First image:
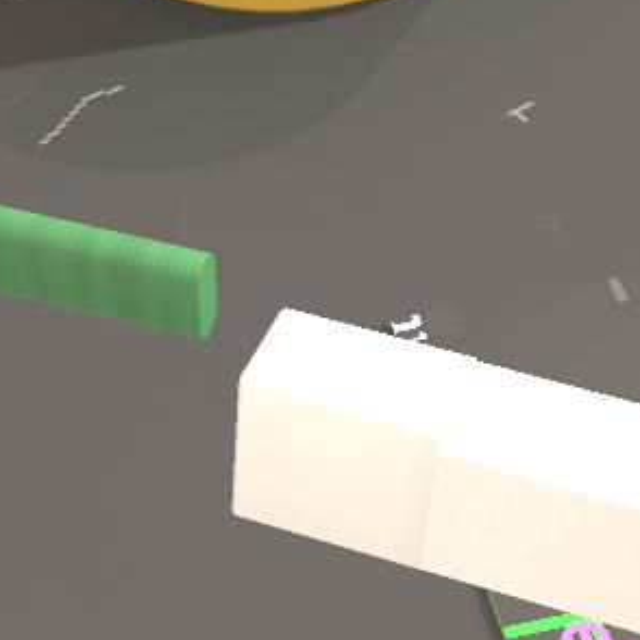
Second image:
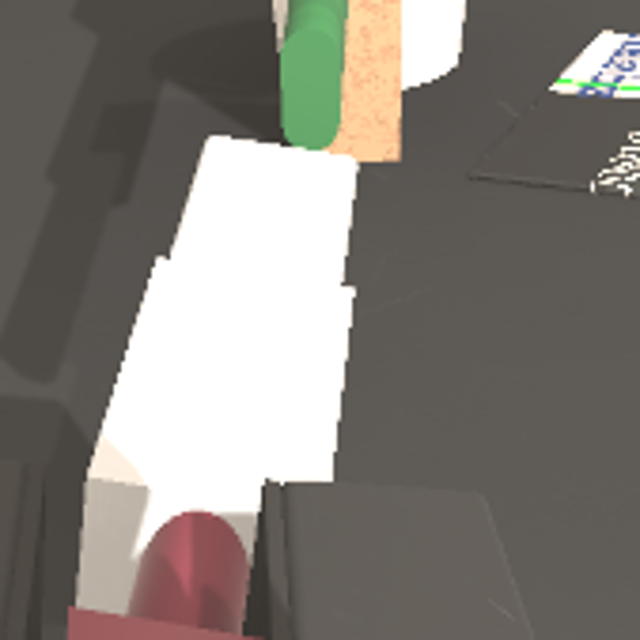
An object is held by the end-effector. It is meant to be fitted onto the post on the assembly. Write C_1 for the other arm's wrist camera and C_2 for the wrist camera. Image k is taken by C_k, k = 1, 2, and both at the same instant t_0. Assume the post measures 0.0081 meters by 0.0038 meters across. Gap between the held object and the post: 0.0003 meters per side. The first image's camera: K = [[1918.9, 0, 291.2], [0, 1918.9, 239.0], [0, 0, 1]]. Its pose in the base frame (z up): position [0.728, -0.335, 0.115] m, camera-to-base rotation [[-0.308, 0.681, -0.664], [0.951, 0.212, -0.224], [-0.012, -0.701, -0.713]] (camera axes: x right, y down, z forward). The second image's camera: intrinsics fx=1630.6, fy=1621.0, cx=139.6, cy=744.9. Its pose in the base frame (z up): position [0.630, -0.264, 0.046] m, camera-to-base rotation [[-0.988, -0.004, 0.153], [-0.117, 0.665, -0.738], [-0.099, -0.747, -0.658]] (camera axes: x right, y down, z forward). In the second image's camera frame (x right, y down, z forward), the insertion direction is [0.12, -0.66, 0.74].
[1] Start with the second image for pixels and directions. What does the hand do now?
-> Swing the object's back end 2 degrees right, pivoting on its leading end. Roll it 11 degrees counterclockwise, as seen from its back end. Move the object 1.6 mm right and 8.9 mm to the near side. Then slide it straight on.
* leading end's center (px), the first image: (256, 410)
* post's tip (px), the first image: (207, 297)
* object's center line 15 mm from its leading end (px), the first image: (440, 462)
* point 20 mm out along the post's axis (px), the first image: (460, 355)
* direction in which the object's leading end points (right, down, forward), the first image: [-0.94, -0.24, 0.25]
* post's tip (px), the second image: (310, 91)
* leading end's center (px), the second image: (266, 247)
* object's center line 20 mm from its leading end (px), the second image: (234, 398)
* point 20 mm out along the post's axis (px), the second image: (296, 220)
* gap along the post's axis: 4.8 mm
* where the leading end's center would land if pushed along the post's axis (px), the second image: (270, 217)
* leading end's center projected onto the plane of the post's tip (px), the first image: (199, 396)
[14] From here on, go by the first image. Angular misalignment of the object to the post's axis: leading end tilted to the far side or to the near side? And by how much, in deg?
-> 1 degree to the far side
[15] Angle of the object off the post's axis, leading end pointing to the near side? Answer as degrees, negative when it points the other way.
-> -1
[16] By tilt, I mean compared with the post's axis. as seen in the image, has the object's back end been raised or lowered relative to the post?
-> it's been lowered.
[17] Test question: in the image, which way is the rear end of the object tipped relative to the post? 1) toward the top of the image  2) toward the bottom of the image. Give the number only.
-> 2
